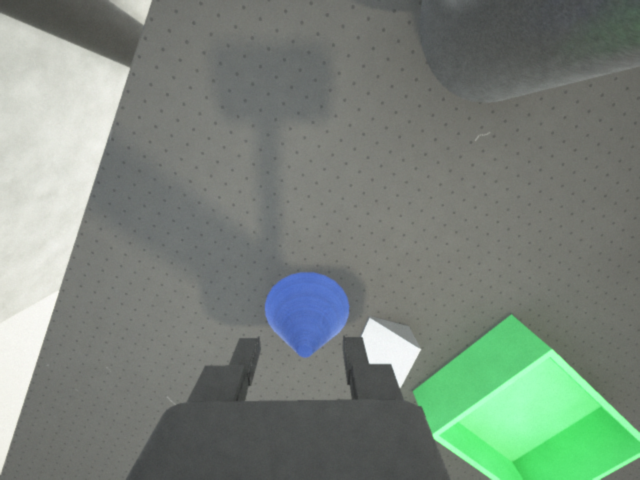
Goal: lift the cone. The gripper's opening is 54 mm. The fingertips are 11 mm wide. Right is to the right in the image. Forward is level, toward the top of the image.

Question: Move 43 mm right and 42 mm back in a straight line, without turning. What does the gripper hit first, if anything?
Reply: Nothing
